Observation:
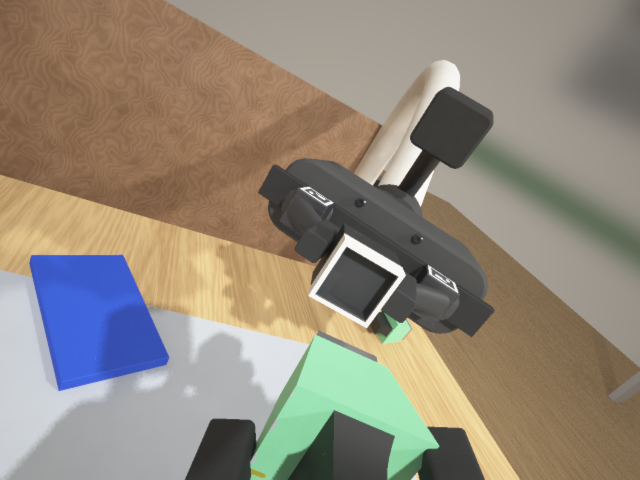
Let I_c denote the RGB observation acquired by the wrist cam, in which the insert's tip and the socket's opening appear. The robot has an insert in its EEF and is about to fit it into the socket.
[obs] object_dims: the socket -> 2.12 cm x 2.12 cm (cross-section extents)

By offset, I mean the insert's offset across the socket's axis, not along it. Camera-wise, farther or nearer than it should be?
Farther
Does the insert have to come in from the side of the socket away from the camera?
Yes
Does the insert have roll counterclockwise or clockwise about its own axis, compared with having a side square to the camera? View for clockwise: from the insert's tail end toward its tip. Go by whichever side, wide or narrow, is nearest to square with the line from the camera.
clockwise
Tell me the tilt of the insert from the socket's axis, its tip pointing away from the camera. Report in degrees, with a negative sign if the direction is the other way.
-2
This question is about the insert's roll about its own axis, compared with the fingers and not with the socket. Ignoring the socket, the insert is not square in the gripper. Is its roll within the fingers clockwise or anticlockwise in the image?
Clockwise
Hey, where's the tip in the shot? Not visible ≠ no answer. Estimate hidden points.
(332, 365)
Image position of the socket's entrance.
(356, 285)
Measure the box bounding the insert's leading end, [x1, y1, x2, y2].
[293, 330, 374, 398]
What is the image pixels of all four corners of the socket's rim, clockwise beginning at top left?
(346, 247), (397, 277), (365, 321), (316, 294)
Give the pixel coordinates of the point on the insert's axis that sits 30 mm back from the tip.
(332, 459)
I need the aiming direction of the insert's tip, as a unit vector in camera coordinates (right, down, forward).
[0.04, -0.33, 0.94]
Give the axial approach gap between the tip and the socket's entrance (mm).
30 mm
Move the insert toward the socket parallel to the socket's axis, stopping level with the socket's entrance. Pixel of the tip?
(334, 313)
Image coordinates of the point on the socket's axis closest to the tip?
(361, 332)
